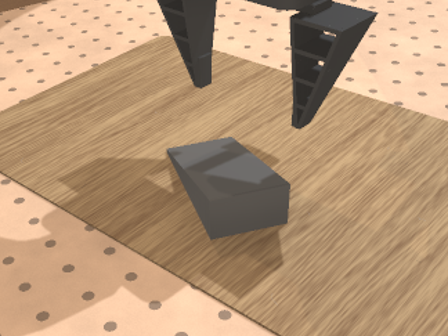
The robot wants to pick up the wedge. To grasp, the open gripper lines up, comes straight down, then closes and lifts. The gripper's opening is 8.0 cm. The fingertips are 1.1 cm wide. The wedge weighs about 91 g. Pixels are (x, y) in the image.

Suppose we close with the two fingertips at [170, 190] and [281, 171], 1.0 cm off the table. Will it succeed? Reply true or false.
true
